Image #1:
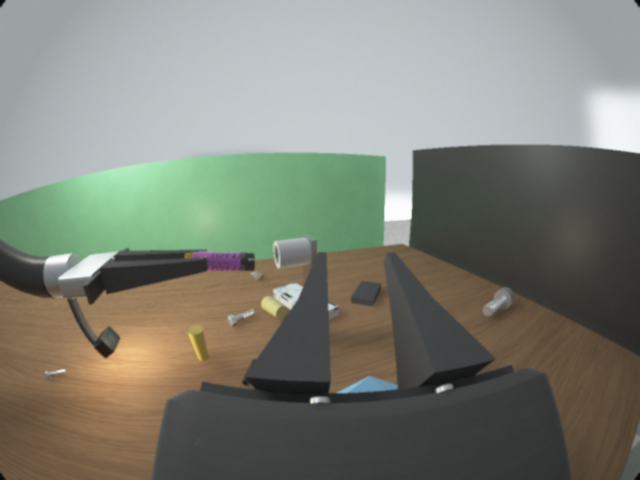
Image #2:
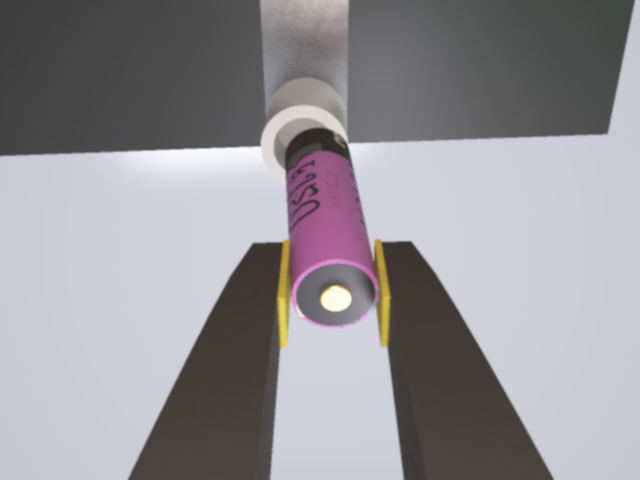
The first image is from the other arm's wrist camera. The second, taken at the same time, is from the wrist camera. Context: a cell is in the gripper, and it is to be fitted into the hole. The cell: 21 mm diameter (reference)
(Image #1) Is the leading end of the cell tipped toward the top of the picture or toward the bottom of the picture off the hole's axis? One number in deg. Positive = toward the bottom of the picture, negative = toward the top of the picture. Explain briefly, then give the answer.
Leading end at (254, 261)
50 mm back along its center line: (210, 261)
If it were straight, that would be at (211, 267)
The difference has a component of 5.9 px toward the top of the picture
At about 0.9 px/mm, that's 5.9 / 0.9 = 6.6 mm
Its rear end leans asin(6.6 / 50) = 8° that way, so its leading end points toward the bottom of the picture
=> 8
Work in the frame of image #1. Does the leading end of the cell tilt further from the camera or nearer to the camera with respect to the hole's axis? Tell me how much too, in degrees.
nearer, 1°
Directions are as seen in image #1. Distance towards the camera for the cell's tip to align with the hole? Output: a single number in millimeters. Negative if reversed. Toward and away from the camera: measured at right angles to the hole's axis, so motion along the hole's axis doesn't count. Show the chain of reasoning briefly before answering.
Image #1: leading end at (254, 261), hole at (276, 254)
Image #2: leading end at (317, 157), hole at (304, 148)
Let g be the gap along the axis, d the offset away from image #1's camera, and s the offset downward in image #1
s ≈ 4.8 mm
In image #1 it looks 26.9 mm out along the axis: 0.98 g + 0.21 d = 26.9
In image #2 it looks 4.3 mm across the axis (right is positive): 0.92 d - 0.39 s = 4.3
Solving: g = 26.0 mm, d = 6.7 mm
=> 6.7
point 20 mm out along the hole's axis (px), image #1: (259, 257)
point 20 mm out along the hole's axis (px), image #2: (303, 169)
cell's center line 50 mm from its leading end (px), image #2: (329, 247)
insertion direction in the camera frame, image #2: [0.00, -0.48, 0.88]
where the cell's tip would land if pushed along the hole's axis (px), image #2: (317, 130)
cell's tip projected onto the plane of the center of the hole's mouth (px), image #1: (276, 259)
